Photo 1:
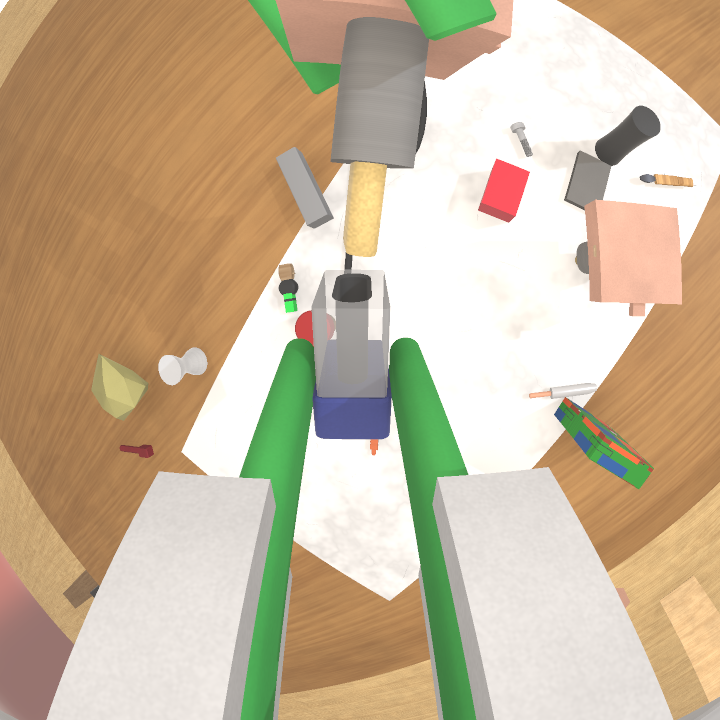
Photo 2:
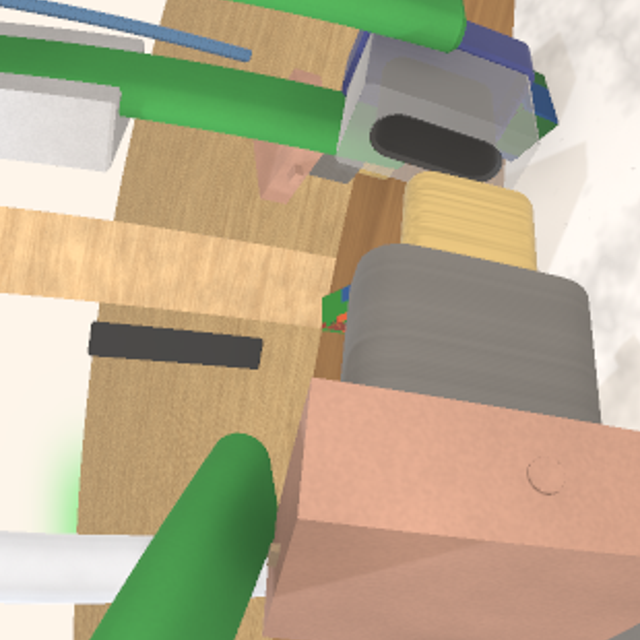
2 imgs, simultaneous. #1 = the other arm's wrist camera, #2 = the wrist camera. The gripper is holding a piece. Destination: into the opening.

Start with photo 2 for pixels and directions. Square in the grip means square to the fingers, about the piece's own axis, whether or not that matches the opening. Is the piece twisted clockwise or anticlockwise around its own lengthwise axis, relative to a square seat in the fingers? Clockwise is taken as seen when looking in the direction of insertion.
Clockwise
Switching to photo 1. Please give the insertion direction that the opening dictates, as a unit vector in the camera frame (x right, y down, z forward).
[0.00, 0.88, 0.48]
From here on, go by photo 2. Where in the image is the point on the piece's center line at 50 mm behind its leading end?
[470, 407]
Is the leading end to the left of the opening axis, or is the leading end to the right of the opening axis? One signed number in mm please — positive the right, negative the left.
7
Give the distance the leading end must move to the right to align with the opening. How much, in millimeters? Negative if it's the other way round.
-7
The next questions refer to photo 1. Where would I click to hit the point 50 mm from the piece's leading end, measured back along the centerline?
[375, 93]
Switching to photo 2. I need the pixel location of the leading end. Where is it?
[469, 196]
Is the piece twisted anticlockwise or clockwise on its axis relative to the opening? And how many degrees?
Anticlockwise, 6°
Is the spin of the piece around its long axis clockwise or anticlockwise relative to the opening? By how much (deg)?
Anticlockwise, 6°
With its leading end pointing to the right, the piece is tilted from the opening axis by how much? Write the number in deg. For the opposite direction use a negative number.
1
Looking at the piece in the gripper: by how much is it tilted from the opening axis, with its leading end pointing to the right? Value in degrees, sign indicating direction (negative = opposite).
1
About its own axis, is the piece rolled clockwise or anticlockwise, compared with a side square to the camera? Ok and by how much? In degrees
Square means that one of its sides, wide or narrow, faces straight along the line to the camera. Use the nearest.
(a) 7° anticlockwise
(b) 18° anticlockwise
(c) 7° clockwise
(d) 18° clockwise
d
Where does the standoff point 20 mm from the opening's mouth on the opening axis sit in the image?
[436, 208]
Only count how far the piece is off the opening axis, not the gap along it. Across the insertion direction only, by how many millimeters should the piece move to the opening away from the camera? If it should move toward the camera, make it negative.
-5 mm
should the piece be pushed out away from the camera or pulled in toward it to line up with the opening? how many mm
pulled in toward the camera, 5 mm
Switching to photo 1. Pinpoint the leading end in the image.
[358, 247]
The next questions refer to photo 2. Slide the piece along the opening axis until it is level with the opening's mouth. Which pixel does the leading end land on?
[468, 166]
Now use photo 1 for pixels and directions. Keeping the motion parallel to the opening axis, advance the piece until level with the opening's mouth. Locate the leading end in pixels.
[358, 278]
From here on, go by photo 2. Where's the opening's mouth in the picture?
[436, 149]
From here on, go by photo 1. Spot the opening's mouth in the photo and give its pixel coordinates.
[352, 286]
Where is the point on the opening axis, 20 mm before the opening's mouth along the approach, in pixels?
[352, 221]
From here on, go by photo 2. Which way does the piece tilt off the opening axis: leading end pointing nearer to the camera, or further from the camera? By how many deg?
Nearer, 6°
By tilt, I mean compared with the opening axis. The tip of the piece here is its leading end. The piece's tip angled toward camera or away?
toward
